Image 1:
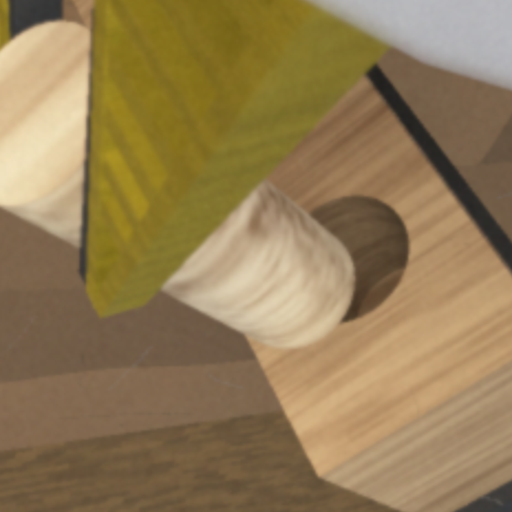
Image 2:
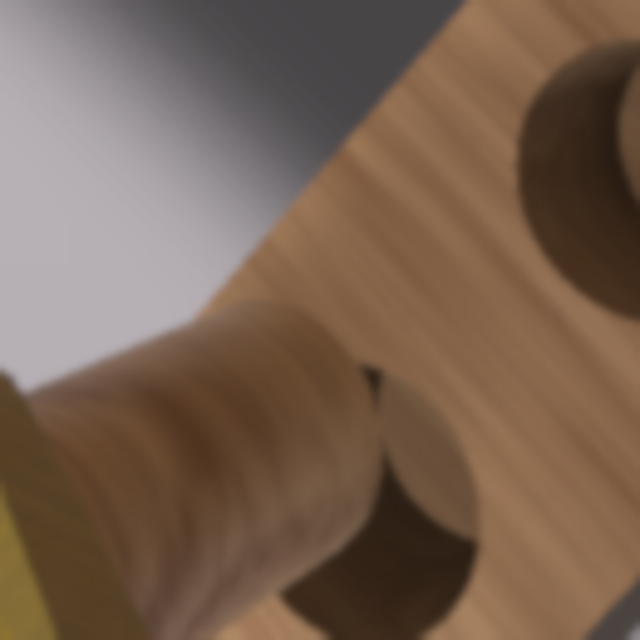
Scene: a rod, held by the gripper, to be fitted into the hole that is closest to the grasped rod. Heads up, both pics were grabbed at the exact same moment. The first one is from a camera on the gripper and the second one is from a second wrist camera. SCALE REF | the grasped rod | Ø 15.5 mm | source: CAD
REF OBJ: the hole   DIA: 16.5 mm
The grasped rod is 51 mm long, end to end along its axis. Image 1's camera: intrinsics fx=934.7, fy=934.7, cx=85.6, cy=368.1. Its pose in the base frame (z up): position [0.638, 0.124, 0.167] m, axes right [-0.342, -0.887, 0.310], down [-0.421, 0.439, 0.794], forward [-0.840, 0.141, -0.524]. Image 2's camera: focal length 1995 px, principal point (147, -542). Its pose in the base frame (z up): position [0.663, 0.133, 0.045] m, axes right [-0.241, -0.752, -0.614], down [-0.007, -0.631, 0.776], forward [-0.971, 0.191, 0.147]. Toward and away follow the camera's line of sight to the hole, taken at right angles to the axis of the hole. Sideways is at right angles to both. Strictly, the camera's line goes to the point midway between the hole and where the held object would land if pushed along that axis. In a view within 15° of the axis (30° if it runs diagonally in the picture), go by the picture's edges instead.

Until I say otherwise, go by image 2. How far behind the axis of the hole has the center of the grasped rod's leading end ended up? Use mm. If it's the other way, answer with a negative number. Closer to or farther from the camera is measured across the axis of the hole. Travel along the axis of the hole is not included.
2.2
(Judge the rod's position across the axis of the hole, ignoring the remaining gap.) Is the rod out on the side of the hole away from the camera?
Yes
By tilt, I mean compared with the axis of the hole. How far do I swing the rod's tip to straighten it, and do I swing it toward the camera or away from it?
3°, away from the camera
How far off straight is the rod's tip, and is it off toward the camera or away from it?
3°, toward the camera
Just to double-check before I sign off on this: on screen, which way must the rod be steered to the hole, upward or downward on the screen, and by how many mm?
Downward, 6.0 mm
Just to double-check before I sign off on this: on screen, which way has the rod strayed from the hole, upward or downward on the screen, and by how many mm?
Upward, 6.0 mm
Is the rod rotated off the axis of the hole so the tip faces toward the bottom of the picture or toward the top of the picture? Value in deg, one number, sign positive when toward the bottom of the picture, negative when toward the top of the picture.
-1
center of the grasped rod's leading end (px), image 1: (293, 287)
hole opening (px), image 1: (341, 258)
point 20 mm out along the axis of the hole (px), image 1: (265, 192)
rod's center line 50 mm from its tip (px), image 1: (35, 115)
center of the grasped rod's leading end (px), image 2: (270, 429)
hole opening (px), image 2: (355, 502)
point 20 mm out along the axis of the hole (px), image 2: (216, 592)
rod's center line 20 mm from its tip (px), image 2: (106, 521)
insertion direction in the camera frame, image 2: [0.47, 0.21, 0.86]
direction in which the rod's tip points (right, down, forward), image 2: [0.51, 0.16, 0.85]
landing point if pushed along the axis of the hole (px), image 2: (282, 423)
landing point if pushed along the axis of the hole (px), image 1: (299, 292)
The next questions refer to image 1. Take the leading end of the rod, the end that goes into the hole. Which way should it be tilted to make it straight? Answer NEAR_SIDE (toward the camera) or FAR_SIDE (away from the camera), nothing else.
NEAR_SIDE
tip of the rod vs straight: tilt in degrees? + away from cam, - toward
+3°
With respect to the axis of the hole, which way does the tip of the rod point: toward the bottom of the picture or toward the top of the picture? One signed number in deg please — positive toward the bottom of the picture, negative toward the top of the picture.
-1
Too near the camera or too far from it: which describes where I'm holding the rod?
Too far from it.
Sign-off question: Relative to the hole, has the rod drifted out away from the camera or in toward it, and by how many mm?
Out away from the camera, 1.4 mm
